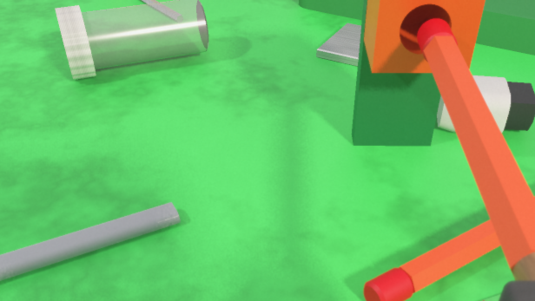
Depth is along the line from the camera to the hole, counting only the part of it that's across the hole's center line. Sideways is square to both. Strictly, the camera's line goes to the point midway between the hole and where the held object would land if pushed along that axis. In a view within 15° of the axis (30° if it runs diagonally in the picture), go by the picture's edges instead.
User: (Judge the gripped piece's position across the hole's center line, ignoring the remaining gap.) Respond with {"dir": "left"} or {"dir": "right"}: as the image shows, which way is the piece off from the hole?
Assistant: {"dir": "right"}
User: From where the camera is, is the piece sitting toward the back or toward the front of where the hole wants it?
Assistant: back
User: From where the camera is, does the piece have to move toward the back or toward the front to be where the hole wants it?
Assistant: front
